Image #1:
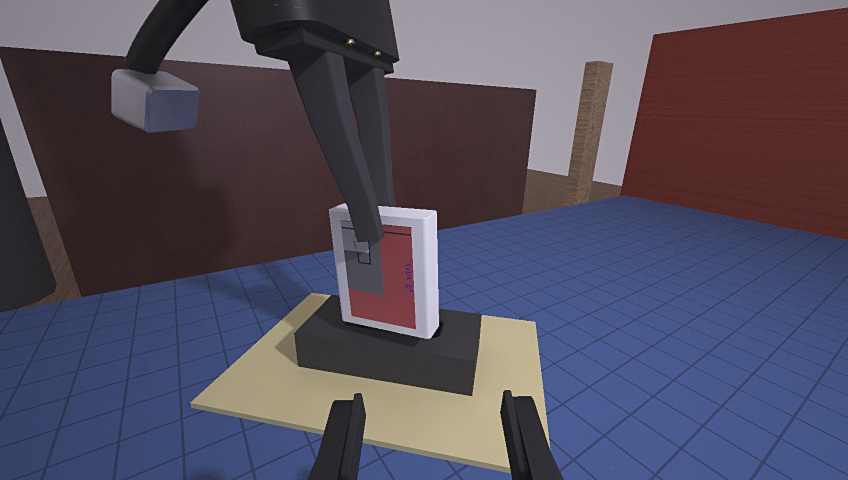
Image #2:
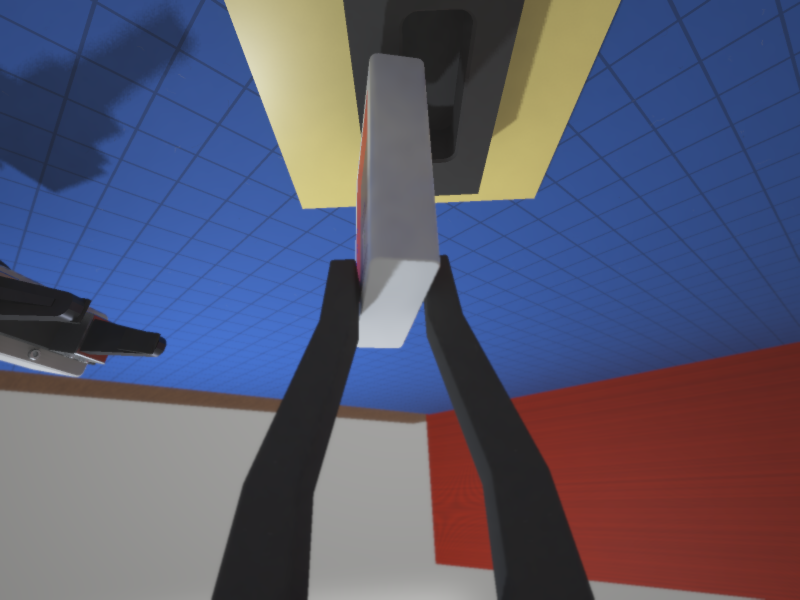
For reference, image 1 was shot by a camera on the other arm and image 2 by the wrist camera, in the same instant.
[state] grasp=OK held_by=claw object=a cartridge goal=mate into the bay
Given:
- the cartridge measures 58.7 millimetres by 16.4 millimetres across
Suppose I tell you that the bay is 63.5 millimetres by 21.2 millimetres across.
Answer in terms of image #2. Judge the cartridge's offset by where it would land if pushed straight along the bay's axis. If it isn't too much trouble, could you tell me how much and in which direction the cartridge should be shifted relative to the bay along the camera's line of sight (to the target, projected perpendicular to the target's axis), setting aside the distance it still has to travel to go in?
1.9 mm toward the camera
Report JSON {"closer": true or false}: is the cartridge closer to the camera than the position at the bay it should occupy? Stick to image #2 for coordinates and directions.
{"closer": false}
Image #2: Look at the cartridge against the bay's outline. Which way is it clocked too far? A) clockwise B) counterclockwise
A
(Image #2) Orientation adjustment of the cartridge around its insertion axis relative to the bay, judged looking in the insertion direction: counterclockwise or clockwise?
counterclockwise
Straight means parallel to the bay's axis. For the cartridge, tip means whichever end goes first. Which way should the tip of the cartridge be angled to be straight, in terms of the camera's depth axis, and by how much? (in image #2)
Toward the camera, 3°
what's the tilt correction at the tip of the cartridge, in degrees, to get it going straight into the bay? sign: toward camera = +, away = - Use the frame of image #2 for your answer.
+3°
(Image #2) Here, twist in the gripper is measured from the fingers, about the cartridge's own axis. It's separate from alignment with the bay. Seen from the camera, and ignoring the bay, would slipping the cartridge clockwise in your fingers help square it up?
No
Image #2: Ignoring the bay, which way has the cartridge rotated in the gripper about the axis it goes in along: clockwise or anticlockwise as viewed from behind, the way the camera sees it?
clockwise
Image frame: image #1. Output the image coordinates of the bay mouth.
[393, 321]
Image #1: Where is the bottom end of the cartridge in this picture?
[389, 322]
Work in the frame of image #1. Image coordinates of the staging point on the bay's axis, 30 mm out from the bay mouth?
[393, 280]
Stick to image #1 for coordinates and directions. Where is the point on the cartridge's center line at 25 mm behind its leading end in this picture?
[387, 285]
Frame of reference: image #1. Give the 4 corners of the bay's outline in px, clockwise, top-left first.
[354, 307], [444, 319], [438, 337], [341, 324]
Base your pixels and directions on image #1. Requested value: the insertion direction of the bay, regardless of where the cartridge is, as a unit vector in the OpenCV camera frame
[-0.03, 0.94, 0.34]
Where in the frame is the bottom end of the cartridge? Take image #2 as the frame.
[385, 132]
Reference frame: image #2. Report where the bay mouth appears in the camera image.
[433, 100]
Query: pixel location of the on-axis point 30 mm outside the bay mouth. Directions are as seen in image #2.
[439, 169]
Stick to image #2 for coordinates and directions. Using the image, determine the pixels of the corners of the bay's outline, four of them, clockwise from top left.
[402, 14], [475, 11], [454, 160], [403, 162]
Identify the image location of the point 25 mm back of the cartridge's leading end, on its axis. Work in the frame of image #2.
[386, 188]
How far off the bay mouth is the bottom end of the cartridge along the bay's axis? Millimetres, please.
10.6 mm
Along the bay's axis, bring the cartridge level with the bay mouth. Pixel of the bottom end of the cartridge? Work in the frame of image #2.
[384, 109]
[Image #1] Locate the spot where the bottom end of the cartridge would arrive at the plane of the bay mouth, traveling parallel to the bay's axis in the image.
[389, 337]
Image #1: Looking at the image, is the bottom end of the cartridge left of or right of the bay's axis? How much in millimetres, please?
2.6 mm left
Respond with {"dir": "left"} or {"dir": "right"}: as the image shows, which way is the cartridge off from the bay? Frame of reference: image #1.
{"dir": "left"}
